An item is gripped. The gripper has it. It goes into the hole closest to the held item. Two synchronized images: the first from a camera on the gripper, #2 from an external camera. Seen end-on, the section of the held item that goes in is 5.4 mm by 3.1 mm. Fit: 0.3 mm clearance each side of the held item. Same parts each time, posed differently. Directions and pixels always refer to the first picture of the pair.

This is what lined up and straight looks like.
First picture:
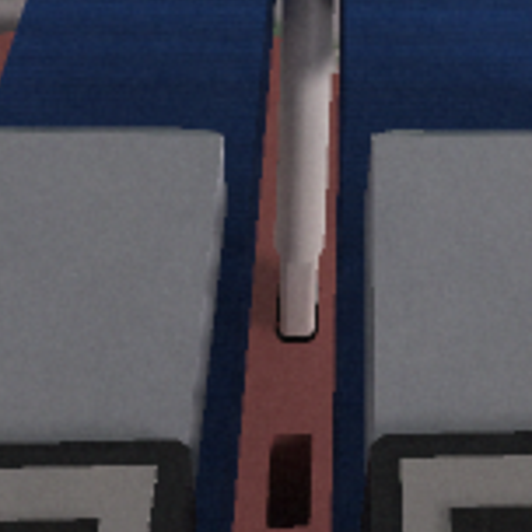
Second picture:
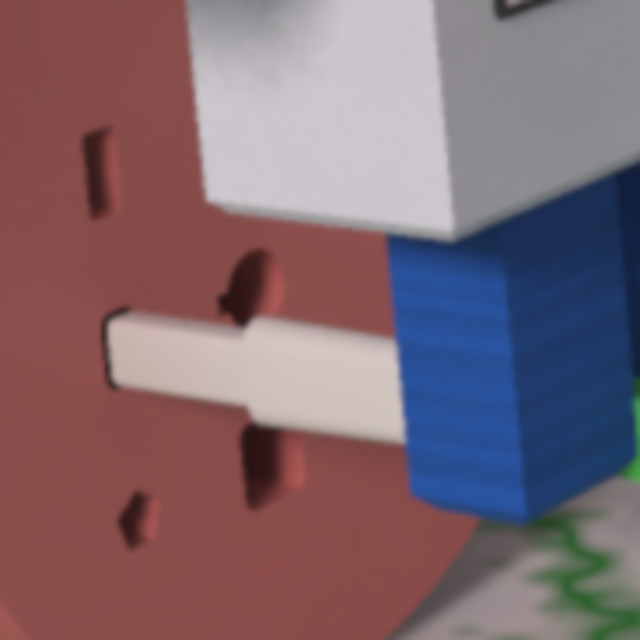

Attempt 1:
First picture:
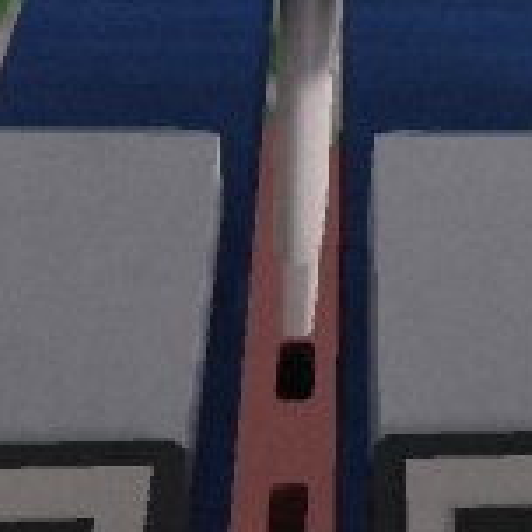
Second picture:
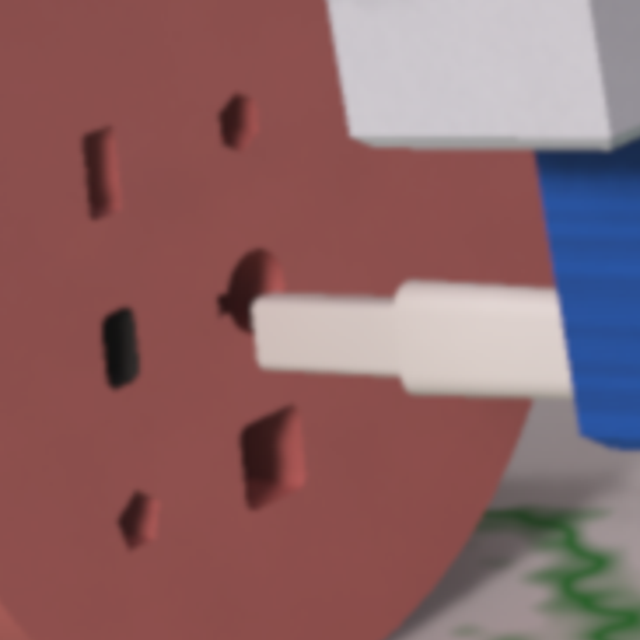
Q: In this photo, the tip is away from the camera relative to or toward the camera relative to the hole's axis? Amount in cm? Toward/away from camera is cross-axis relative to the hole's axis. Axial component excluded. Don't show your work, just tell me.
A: toward, 0.31 cm

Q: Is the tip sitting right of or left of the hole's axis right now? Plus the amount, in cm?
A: left, 0.01 cm

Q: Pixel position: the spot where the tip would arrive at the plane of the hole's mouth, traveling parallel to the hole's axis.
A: (293, 401)

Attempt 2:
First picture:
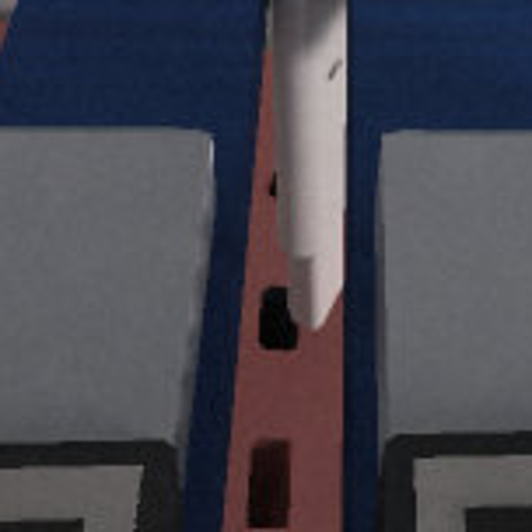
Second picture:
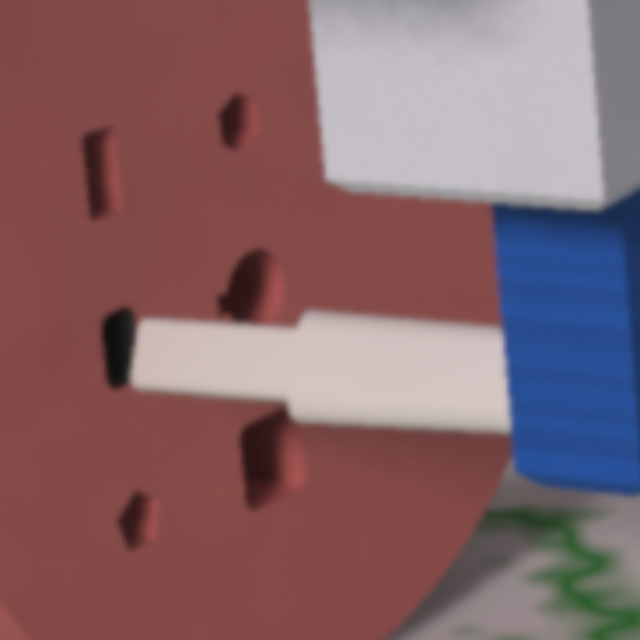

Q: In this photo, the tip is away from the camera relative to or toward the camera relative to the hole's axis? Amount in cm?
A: toward, 0.03 cm

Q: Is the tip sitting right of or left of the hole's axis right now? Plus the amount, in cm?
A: right, 0.28 cm

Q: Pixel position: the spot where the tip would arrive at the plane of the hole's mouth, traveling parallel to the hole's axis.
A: (308, 328)

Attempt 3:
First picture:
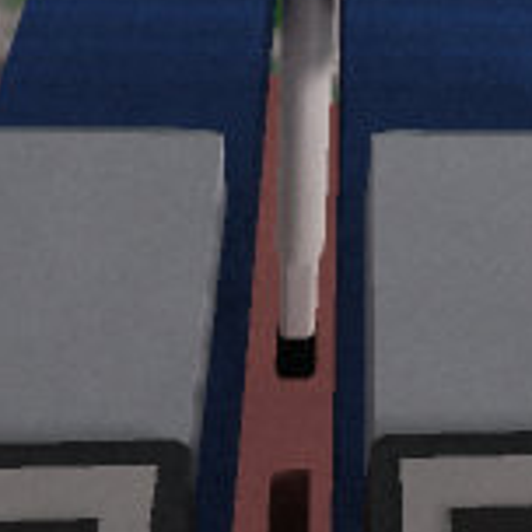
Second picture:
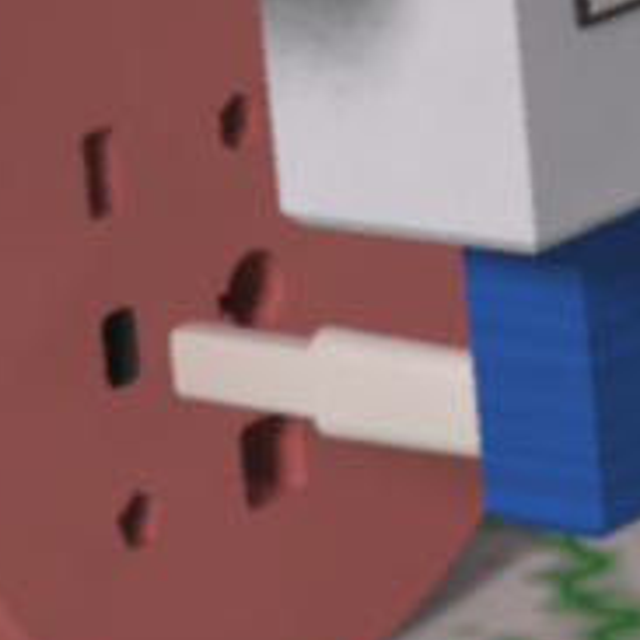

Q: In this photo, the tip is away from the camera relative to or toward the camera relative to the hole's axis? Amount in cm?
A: 0.00 cm

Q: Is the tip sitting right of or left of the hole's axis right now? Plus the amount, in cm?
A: 0.00 cm

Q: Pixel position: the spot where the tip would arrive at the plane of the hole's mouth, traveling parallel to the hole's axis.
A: (296, 346)
